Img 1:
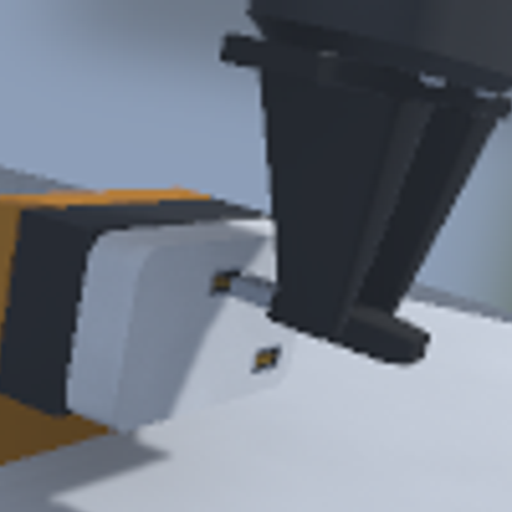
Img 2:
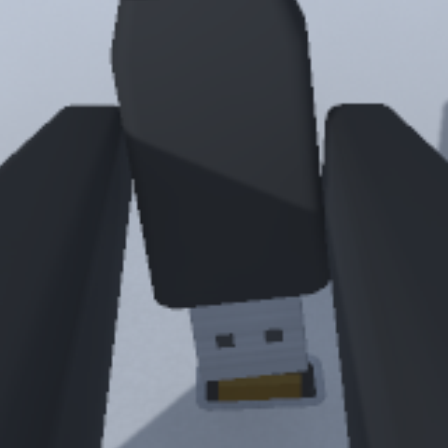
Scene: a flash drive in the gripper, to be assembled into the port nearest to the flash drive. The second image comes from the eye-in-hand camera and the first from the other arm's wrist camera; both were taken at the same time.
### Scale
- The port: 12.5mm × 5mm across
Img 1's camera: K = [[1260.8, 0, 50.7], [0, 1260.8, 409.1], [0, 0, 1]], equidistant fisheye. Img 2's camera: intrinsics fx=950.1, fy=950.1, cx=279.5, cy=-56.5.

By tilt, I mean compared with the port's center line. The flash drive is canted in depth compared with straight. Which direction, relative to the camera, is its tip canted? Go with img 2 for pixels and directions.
Toward the camera
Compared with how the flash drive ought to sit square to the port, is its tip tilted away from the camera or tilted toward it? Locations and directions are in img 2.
Toward it
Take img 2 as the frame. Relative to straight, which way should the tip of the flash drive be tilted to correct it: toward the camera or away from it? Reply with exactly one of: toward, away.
away
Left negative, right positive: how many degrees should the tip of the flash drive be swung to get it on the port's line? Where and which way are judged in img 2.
-7.0°
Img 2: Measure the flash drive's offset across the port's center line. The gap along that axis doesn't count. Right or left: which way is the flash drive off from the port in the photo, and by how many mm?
Left, 0.7 mm
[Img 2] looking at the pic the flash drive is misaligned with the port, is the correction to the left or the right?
to the right
